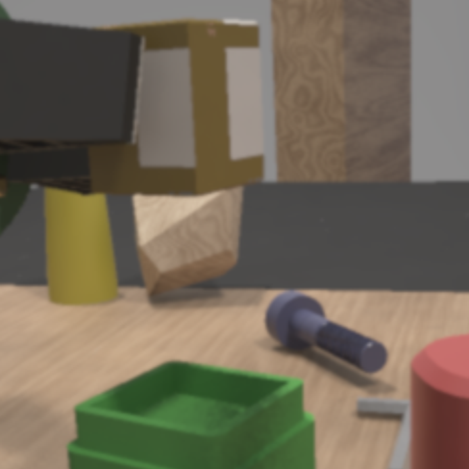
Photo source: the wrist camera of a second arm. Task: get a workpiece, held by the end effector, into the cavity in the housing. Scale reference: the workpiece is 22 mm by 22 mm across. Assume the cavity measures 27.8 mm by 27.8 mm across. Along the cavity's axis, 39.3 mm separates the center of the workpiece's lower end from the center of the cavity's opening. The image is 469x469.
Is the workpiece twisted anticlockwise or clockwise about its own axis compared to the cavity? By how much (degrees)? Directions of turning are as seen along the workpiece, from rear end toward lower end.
0°
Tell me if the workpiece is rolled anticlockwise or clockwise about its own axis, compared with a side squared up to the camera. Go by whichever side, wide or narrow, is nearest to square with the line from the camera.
clockwise
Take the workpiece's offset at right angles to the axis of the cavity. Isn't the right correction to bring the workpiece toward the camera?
No
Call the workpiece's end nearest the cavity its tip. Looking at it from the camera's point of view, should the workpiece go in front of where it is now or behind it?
behind
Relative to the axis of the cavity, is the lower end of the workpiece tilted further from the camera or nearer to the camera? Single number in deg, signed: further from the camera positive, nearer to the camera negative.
0
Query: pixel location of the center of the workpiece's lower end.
(180, 187)
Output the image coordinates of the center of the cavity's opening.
(191, 393)
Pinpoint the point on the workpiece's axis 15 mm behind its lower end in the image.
(174, 101)
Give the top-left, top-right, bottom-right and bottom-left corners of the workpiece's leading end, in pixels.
(96, 194), (166, 179), (260, 181), (196, 197)
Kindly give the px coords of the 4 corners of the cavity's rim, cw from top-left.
(87, 406), (173, 363), (290, 381), (212, 430)
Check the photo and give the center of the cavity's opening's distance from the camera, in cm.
17.5 cm
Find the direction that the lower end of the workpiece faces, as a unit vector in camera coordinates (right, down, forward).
[0.05, 0.97, 0.24]
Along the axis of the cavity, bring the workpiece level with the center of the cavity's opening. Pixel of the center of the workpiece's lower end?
(192, 397)
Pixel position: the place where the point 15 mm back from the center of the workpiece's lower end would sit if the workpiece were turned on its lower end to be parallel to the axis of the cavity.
(174, 101)
